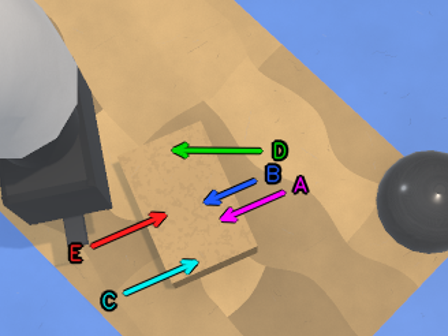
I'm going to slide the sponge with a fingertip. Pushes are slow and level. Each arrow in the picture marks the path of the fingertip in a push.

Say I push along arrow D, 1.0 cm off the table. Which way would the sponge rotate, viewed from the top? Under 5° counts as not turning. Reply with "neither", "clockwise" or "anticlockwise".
anticlockwise
